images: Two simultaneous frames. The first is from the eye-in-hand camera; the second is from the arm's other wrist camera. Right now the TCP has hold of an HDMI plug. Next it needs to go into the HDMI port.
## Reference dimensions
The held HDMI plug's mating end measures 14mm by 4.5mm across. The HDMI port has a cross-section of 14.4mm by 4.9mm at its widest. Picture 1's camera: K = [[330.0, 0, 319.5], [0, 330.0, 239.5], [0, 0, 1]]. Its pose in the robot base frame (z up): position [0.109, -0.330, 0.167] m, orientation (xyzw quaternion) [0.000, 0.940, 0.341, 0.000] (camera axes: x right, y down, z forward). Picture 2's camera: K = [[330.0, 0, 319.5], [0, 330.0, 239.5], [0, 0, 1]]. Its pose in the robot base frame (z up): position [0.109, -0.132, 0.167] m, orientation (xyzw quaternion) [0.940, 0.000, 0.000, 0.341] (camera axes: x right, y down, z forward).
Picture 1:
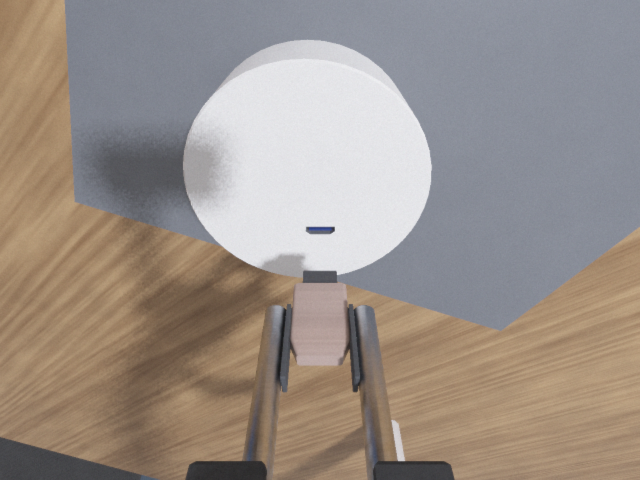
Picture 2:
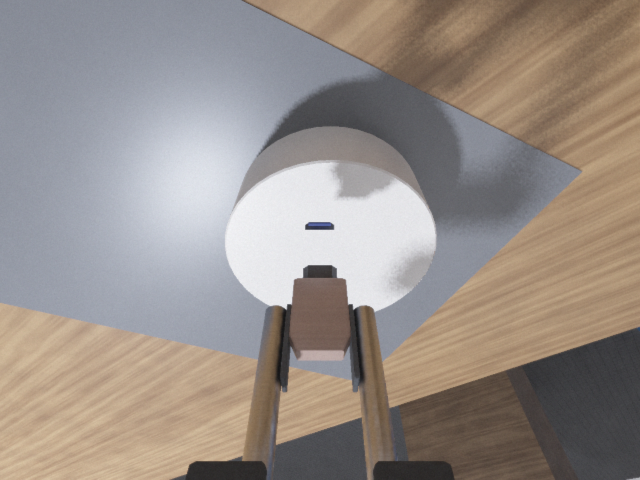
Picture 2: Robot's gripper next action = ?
It's lined up and straight, so guide it straight in.
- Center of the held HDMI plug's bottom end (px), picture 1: [319, 273]
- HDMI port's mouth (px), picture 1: [320, 230]
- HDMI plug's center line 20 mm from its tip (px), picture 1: [319, 311]
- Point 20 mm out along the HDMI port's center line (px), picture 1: [320, 258]
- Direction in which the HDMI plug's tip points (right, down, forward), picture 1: [0.00, -0.64, 0.77]
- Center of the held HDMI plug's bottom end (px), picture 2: [320, 268]
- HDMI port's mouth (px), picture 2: [319, 225]
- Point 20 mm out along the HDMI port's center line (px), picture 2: [319, 253]
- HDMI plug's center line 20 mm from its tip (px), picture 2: [320, 306]
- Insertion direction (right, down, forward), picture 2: [0.00, -0.64, 0.77]
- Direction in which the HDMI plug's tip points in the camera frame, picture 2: [0.00, -0.64, 0.77]
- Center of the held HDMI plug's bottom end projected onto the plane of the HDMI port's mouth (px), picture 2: [319, 225]
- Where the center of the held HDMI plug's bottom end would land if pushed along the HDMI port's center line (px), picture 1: [320, 230]
